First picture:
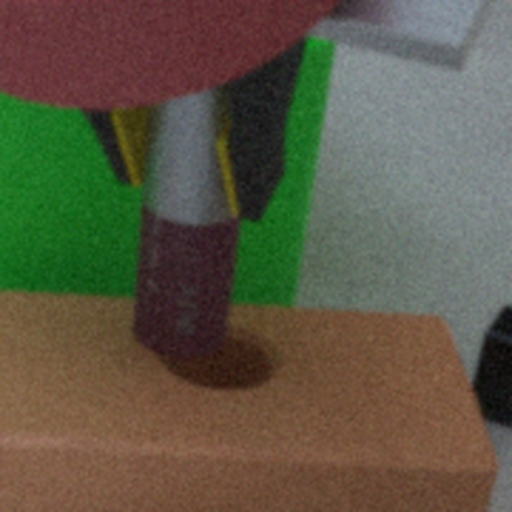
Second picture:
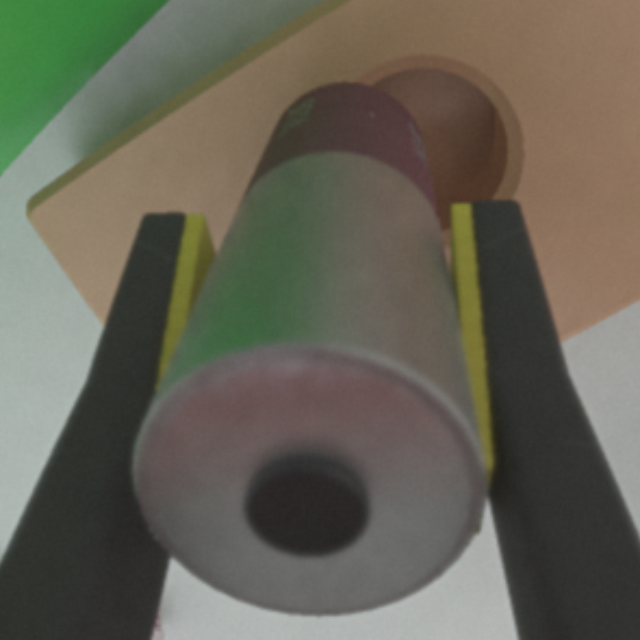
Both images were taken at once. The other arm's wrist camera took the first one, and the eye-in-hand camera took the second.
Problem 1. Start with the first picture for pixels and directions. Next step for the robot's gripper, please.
Tilt the gripped battery's back end 4° further from the camera, pivoting on its tip. Move the gripped battery 9.4 mm to the right and 4.4 mm nearer to the camera. Then guide it straight in.
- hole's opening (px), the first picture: (219, 355)
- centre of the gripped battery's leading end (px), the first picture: (179, 331)
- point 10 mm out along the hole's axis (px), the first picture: (224, 316)
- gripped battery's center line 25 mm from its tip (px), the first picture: (189, 234)
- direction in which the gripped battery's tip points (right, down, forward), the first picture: [-0.05, 0.77, 0.64]
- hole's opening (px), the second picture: (424, 155)
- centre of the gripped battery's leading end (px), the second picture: (346, 158)
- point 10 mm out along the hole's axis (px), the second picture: (426, 172)
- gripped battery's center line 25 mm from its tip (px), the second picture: (338, 224)
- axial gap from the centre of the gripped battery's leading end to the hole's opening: 2.3 mm
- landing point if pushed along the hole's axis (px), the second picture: (347, 154)
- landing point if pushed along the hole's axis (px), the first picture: (178, 340)
